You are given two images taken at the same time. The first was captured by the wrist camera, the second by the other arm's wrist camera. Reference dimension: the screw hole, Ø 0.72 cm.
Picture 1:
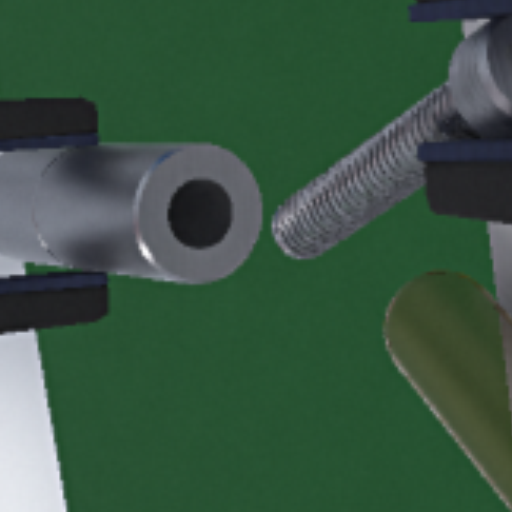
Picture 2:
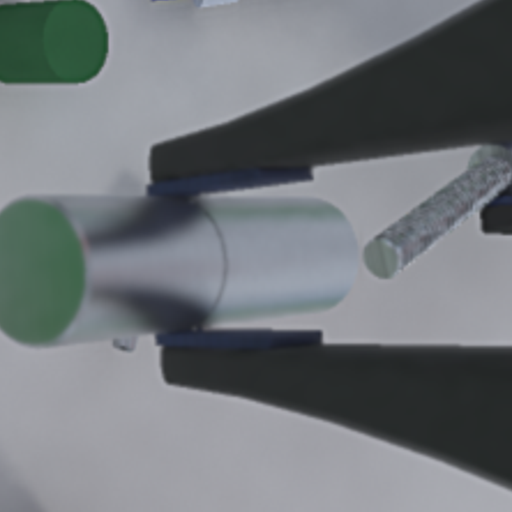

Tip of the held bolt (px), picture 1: (299, 230)
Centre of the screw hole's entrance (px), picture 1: (200, 213)
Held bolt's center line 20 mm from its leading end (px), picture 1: (394, 163)
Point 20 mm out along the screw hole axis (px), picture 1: (293, 219)
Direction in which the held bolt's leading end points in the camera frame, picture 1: [-0.49, 0.35, 0.80]
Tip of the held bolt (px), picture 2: (380, 259)
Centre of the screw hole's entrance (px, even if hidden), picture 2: (309, 255)
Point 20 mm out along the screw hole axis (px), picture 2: (386, 251)
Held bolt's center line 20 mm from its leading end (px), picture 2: (444, 211)
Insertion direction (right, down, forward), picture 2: [-0.58, 0.03, -0.81]
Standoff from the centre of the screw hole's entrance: 19.7 mm
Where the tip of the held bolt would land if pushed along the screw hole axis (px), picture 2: (304, 264)
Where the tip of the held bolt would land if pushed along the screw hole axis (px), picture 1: (208, 223)
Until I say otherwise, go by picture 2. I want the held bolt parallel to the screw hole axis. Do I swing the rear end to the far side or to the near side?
Far side
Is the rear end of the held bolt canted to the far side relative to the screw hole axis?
No
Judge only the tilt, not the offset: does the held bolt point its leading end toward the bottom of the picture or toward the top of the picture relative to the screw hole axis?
Down
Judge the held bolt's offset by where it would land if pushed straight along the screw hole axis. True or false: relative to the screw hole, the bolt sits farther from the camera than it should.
True
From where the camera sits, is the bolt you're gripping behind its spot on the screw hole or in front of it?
Behind
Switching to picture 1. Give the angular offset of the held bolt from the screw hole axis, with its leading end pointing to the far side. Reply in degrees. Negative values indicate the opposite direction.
5
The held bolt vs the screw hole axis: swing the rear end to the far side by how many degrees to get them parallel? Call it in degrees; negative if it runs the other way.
5
